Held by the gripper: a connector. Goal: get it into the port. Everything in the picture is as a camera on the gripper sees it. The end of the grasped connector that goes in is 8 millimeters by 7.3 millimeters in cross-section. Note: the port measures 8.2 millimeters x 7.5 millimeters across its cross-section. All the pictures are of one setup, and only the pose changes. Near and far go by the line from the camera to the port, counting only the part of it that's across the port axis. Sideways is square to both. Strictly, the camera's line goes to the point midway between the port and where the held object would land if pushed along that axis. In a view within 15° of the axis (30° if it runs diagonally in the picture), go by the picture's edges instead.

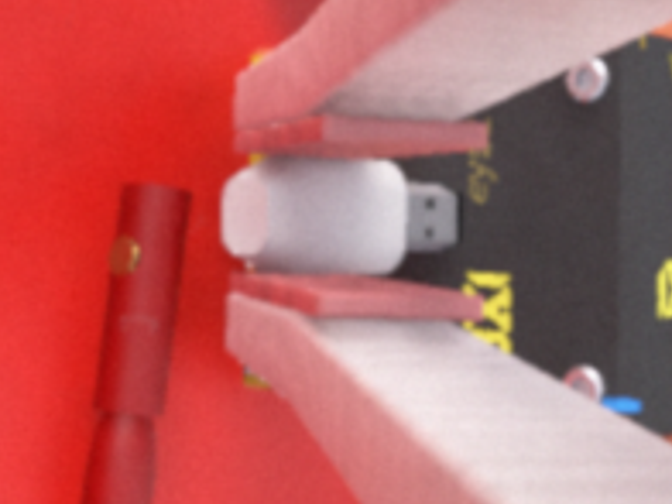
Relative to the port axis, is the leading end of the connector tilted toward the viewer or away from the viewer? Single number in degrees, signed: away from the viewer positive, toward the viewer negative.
0.0

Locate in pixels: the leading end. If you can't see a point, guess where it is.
x=432, y=217

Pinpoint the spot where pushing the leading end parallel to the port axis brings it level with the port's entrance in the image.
x=436, y=217

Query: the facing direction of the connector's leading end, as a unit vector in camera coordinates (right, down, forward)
[0.69, 0.06, 0.72]

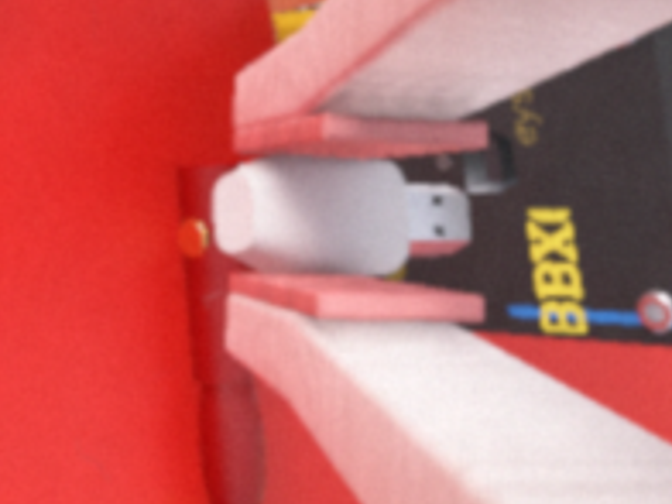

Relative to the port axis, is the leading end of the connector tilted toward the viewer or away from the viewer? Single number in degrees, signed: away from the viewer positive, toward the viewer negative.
-0.8

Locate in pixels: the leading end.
x=446, y=220

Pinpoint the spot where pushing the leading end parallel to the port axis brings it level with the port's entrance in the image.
x=501, y=193

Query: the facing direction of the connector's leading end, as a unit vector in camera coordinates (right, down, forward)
[0.76, 0.07, 0.64]

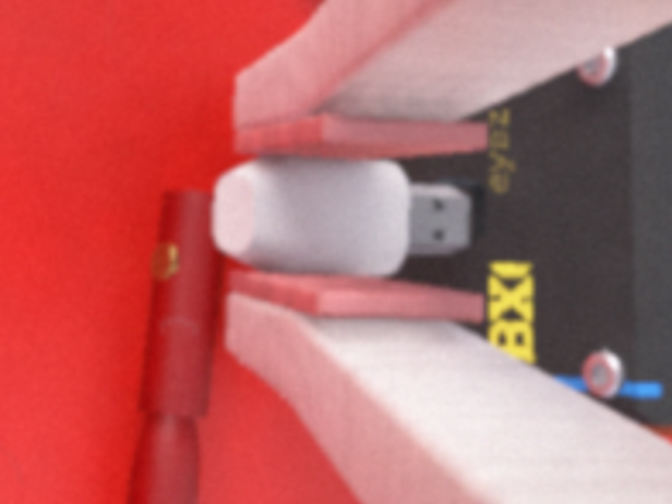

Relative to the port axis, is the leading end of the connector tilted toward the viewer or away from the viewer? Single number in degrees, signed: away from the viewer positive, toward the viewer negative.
0.0

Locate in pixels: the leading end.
x=446, y=220

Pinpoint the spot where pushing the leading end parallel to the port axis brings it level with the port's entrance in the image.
x=468, y=221

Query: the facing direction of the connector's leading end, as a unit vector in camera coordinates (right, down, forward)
[0.76, 0.07, 0.64]

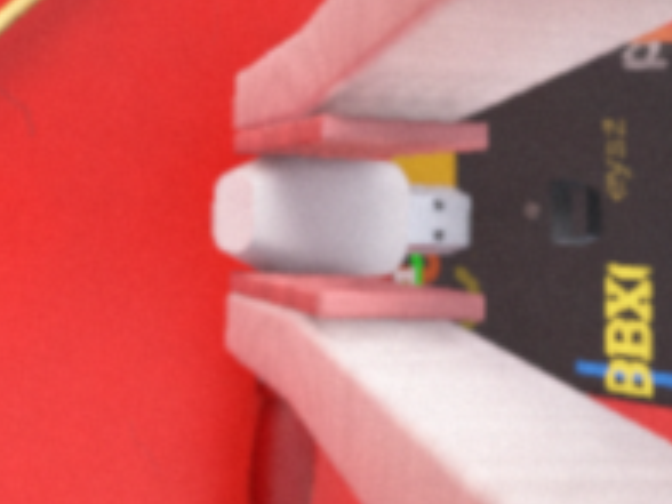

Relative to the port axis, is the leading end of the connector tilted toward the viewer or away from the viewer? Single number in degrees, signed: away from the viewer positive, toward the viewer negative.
-1.3

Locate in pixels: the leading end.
x=446, y=220

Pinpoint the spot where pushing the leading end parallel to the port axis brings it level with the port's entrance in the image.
x=550, y=208

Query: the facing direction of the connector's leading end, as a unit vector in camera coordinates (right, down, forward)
[0.76, 0.07, 0.64]

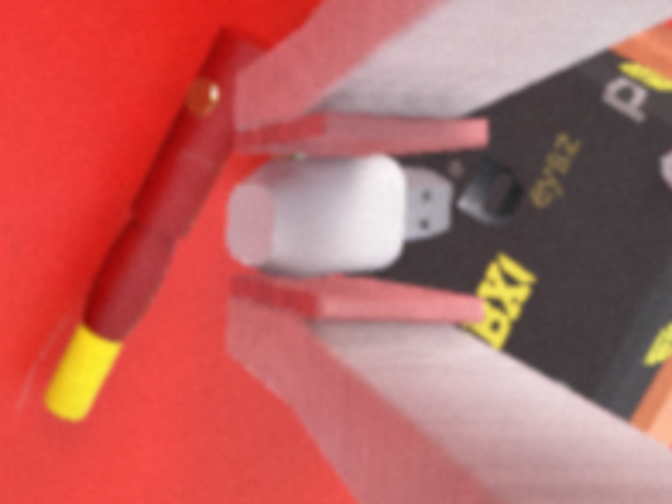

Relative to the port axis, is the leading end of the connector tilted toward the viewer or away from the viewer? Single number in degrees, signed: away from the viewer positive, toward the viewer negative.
0.0

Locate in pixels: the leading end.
x=425, y=202

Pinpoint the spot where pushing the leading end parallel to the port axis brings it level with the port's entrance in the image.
x=494, y=194

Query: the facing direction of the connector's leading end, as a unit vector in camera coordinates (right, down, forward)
[0.65, -0.02, 0.76]

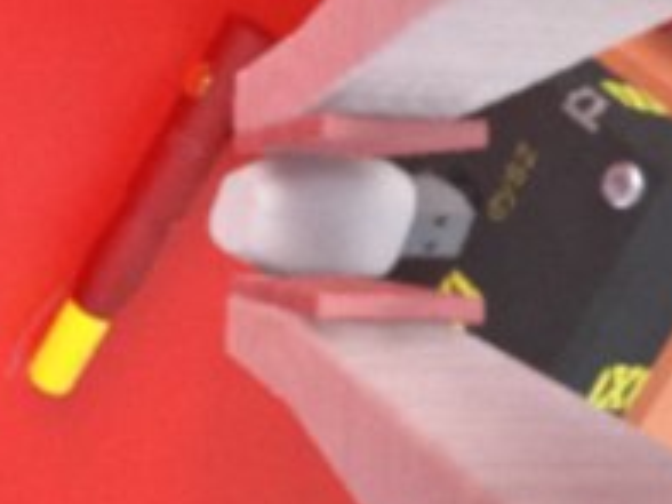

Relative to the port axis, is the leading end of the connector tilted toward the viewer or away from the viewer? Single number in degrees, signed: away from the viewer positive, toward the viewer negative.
5.2

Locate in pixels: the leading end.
x=446, y=220

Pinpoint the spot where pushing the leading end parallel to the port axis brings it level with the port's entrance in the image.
x=473, y=224

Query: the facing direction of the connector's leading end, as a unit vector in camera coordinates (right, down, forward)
[0.76, 0.07, 0.64]

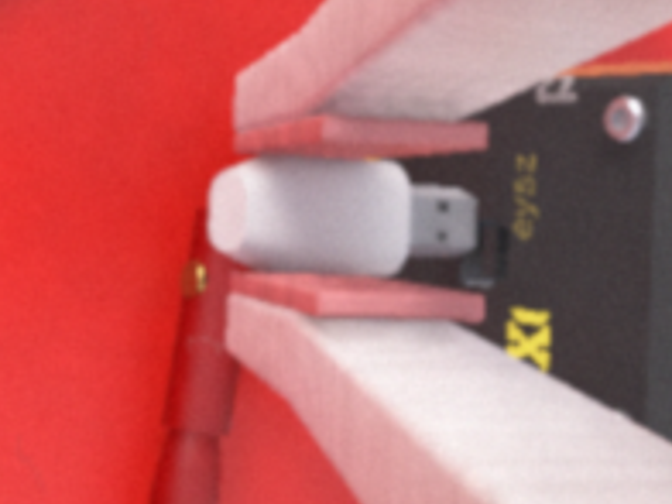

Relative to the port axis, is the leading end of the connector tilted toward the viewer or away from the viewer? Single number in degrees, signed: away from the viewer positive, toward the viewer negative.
0.0

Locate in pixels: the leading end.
x=454, y=222

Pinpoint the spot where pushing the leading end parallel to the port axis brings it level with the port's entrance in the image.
x=490, y=223

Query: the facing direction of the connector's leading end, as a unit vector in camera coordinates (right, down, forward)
[0.80, 0.08, 0.59]
